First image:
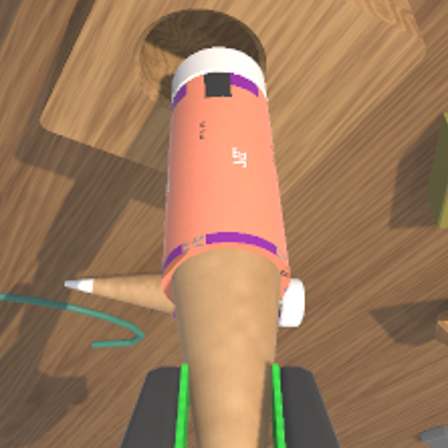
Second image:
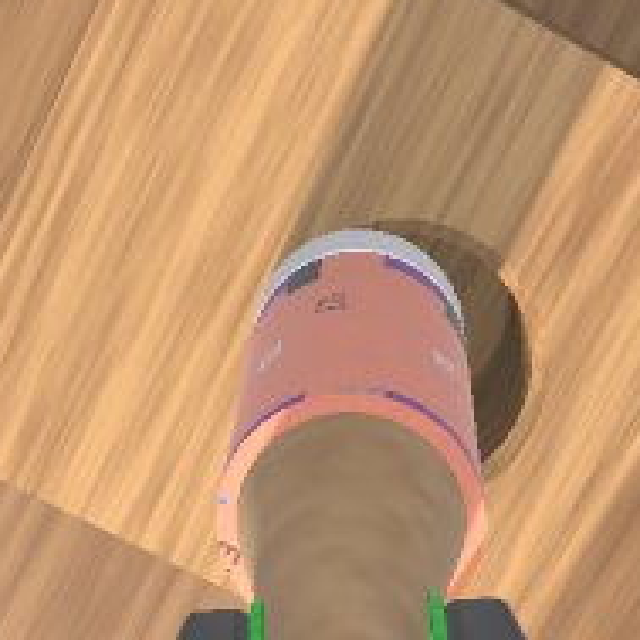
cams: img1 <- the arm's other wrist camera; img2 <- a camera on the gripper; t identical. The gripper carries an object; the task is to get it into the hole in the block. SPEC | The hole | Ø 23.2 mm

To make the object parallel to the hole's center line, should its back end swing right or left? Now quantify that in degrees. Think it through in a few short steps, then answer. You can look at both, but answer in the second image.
Leading end at (359, 330)
50 mm back along its center line: (350, 540)
If it were straight, that would be at (366, 497)
The difference has a component of 16.4 px left
At about 15.33 px/mm, that's 16.4 / 15.33 = 1.1 mm
Its back end leans asin(1.1 / 50) = 1° that way, so its leading end points right
Answer: right, 1 degree
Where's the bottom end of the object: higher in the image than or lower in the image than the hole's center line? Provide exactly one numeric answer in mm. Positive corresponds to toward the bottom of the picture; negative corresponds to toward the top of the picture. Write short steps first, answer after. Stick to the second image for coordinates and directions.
Leading end at (359, 330), hole at (402, 369)
Gap along the axis ≈ 0.7 mm
Pushed straight in, it lands at (359, 329)
Its miss has a component of 40.3 px toward the top of the picture
Scale that way ≈ 11.31 px/mm
Offset = 40.3 / 11.31 = 3.6 mm
Answer: -3.6
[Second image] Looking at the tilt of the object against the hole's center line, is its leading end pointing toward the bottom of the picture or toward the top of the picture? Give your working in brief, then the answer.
Leading end at (359, 330)
50 mm back along its center line: (350, 540)
If it were straight, that would be at (366, 497)
The difference has a component of 43.5 px toward the bottom of the picture
At about 14.78 px/mm, that's 43.5 / 14.78 = 2.9 mm
Its back end leans asin(2.9 / 50) = 3° that way, so its leading end points toward the top of the picture
Answer: up
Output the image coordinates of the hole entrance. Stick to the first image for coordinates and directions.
(199, 66)
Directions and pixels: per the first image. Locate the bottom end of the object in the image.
(218, 83)
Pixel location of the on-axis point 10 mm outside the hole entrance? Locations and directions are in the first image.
(198, 101)
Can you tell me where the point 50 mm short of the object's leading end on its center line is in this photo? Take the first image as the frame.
(226, 301)
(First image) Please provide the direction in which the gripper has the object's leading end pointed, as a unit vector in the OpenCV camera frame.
[-0.04, -0.68, 0.74]
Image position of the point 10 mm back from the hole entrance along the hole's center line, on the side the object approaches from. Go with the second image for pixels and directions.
(405, 397)
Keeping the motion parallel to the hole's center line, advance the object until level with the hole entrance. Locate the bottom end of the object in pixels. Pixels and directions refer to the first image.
(218, 81)
